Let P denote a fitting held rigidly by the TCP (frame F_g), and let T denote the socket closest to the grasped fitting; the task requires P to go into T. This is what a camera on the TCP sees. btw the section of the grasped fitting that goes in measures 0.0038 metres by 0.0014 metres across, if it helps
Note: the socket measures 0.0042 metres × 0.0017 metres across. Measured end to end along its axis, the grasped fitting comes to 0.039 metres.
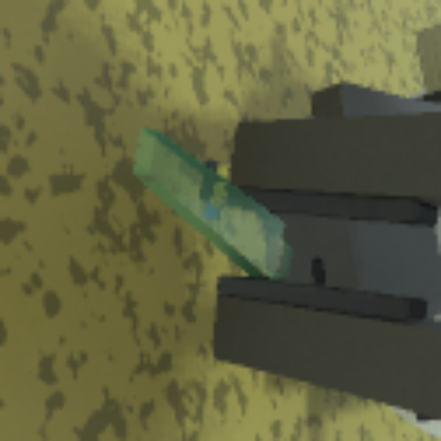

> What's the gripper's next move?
Tilt the fitting's rear end 9.7 degrees toward the bottom of the picture and 14.5 degrees further from the camera, pivoting on its tip. Turn it 17.3 degrees anticlockwise, as seen from its rear end. Move the fitting 1.1 mm toward the bottom of the picture and 1.9 mm further from the camera. Then guide it straight in.
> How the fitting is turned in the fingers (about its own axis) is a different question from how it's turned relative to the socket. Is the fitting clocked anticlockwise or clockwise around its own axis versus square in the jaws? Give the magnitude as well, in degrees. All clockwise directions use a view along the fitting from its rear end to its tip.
Can't tell exactly from this view: somewhere between 6.0 degrees clockwise and 23.0 degrees anticlockwise. I'd look again from closer, or from another side.
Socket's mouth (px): (317, 274)
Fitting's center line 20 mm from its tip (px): (230, 219)
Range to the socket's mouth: 10.8 cm
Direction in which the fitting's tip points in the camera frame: [0.25, 0.15, 0.96]
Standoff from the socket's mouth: 12.0 mm
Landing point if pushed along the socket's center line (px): (332, 266)
